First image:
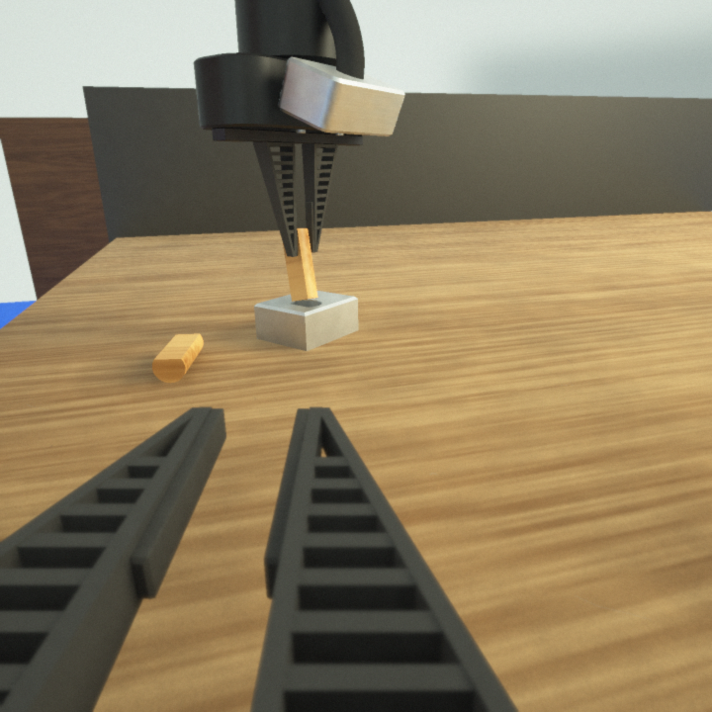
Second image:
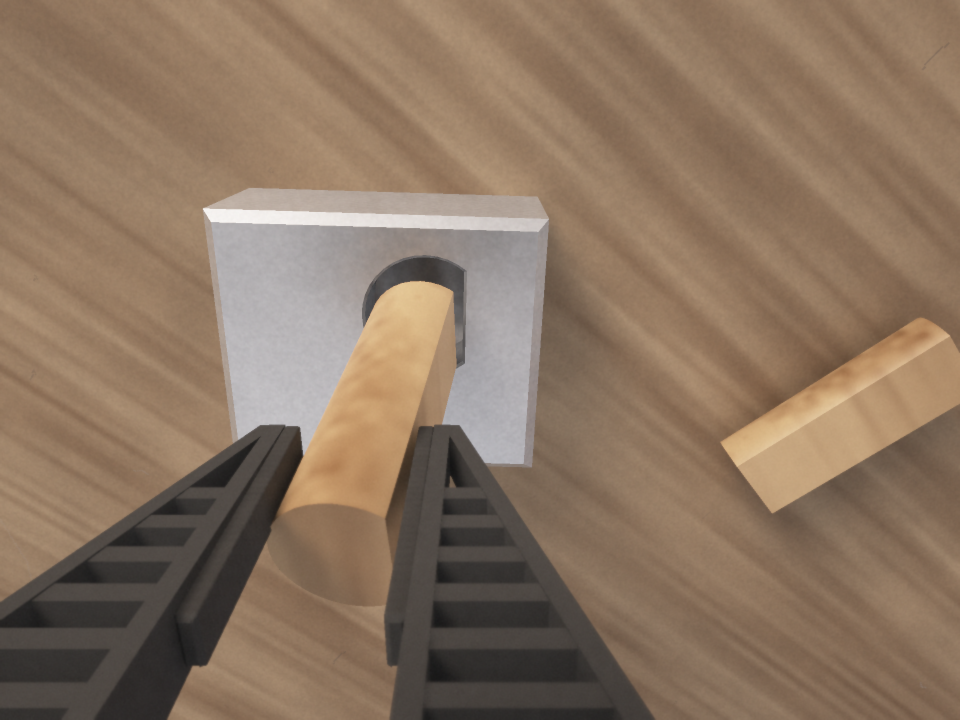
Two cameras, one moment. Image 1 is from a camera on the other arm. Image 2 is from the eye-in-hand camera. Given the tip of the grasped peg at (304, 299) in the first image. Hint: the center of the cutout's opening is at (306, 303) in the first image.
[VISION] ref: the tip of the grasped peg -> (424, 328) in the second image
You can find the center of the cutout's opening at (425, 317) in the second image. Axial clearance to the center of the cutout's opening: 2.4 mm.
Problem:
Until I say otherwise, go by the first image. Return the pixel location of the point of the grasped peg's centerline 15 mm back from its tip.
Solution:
(301, 275)
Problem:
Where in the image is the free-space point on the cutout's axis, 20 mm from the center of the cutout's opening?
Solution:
(304, 271)
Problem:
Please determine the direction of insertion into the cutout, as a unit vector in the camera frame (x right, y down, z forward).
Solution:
[0.01, 0.94, 0.34]
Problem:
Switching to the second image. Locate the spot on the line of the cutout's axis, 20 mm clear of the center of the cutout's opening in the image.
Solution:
(413, 368)
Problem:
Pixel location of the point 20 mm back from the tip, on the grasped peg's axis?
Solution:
(395, 414)
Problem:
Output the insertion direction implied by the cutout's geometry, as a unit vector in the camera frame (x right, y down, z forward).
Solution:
[0.00, -0.38, 0.92]
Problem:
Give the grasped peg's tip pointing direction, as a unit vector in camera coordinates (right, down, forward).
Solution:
[0.12, -0.59, 0.80]
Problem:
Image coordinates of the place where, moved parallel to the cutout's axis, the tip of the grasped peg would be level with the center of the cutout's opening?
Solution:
(425, 323)
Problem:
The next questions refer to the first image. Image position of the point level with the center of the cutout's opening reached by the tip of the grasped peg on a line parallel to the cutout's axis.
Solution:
(305, 303)
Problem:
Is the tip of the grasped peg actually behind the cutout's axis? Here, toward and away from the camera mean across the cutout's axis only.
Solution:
Yes
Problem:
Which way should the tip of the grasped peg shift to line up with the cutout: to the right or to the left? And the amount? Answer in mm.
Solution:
0.7 mm right
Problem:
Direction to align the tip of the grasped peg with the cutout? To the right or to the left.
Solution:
Right
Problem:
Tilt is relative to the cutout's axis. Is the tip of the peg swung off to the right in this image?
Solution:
Yes.
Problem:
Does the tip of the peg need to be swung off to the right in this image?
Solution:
No.
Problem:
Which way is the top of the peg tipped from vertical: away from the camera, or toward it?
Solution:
away
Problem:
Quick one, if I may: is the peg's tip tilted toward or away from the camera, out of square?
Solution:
Toward
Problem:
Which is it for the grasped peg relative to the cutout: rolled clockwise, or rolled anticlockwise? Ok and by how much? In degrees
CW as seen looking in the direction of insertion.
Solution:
2° anticlockwise
